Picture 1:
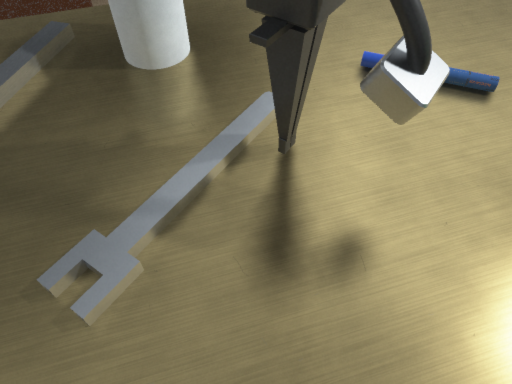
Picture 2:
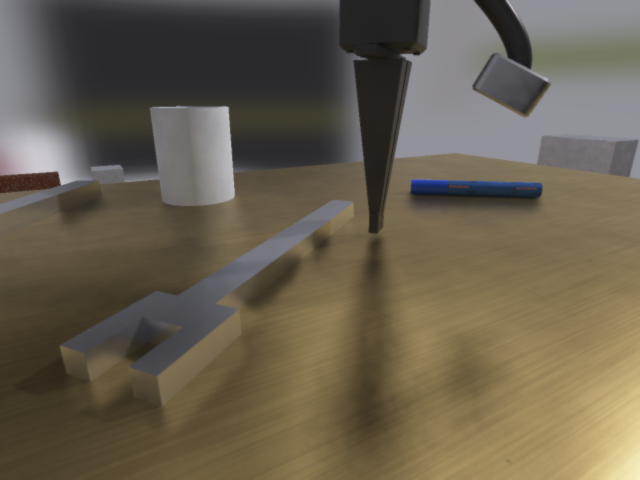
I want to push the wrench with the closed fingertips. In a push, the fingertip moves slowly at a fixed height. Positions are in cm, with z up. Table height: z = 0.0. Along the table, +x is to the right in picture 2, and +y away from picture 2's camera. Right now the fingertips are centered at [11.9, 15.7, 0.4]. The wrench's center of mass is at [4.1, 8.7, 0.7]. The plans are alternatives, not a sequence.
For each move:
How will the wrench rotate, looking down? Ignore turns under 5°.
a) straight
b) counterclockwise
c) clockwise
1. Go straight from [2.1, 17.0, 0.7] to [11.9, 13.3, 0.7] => c
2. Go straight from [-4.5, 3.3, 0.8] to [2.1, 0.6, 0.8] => b
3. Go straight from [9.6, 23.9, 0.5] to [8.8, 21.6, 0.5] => a
